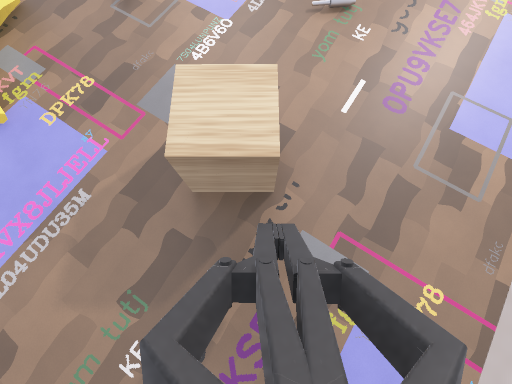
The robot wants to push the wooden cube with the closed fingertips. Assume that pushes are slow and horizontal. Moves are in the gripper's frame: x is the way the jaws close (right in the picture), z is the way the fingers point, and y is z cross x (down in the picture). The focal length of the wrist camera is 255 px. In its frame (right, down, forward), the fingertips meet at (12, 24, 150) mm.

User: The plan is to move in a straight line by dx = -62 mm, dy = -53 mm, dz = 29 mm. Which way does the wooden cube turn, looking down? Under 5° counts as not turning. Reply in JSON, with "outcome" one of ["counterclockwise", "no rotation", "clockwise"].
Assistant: {"outcome": "clockwise"}
